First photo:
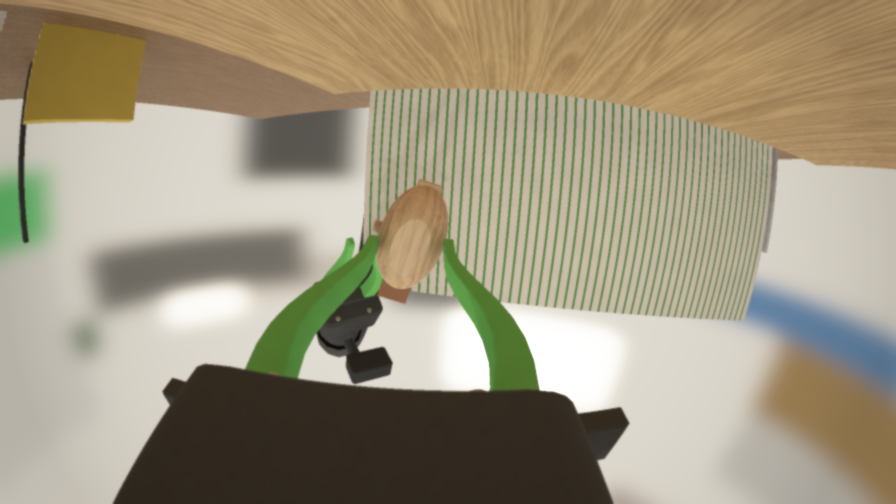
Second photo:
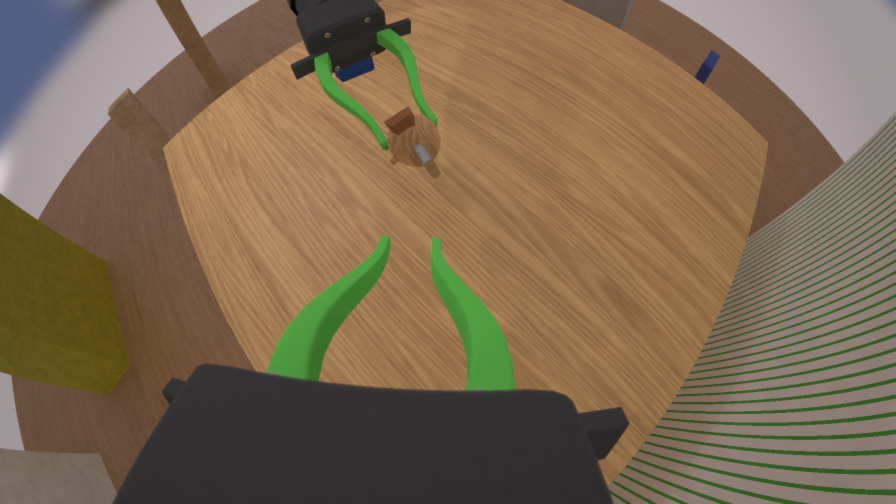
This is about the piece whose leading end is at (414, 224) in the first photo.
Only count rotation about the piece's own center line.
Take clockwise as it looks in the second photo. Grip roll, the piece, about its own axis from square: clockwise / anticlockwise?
anticlockwise
